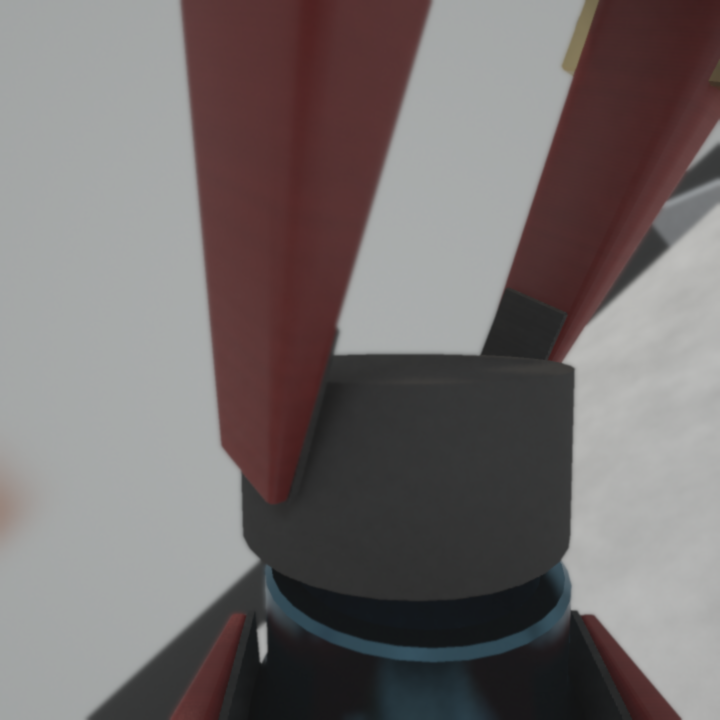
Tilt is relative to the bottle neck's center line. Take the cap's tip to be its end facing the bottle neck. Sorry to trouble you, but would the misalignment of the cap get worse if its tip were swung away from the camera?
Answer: No

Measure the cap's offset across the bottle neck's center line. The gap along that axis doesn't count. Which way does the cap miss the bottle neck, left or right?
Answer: left

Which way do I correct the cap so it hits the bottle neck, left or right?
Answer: right

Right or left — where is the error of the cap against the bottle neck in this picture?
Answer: Left

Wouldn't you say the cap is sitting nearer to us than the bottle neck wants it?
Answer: No
